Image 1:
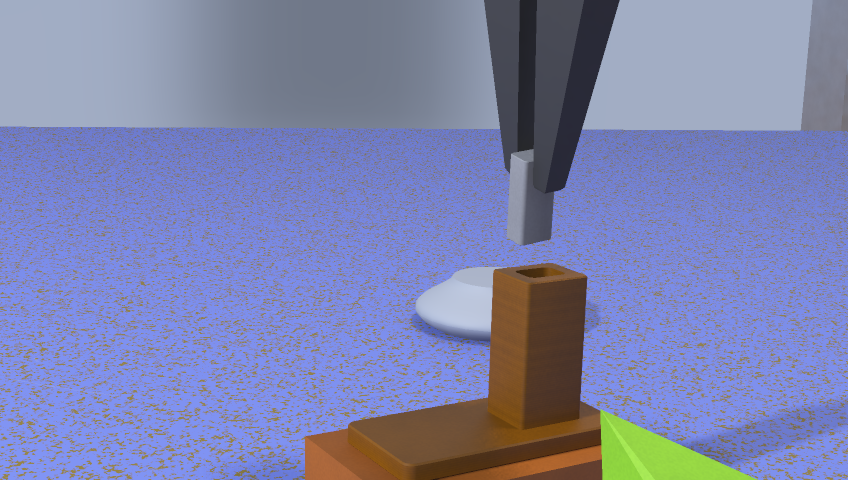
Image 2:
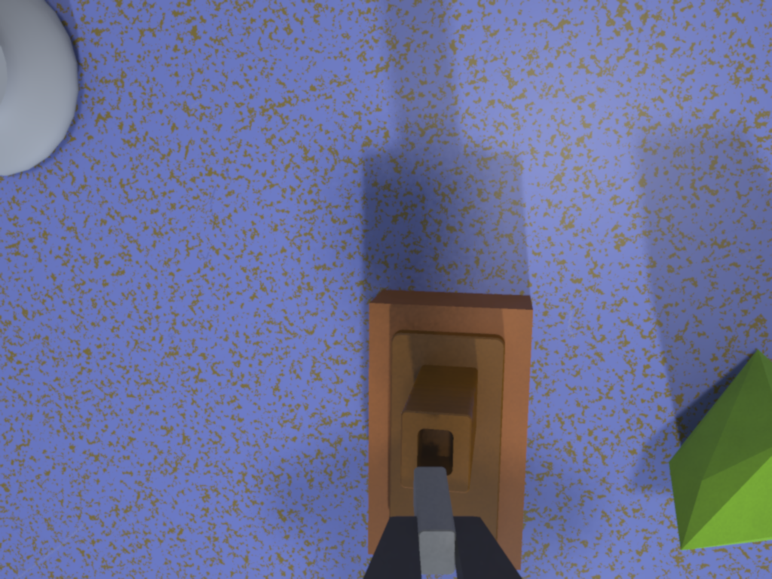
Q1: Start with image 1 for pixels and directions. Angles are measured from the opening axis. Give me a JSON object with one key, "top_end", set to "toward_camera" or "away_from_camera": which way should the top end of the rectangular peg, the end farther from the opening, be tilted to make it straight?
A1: {"top_end": "away_from_camera"}

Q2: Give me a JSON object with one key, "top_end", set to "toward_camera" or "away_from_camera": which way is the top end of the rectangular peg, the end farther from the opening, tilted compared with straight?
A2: {"top_end": "toward_camera"}

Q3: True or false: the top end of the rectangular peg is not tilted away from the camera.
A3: True

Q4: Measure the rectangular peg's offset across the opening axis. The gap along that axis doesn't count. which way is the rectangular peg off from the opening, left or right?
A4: left

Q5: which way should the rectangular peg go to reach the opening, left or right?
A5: right

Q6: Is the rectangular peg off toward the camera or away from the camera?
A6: toward the camera

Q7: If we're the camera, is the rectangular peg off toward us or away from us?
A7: toward us

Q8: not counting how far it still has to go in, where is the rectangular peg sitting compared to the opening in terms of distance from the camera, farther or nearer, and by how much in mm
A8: nearer, 2.5 mm
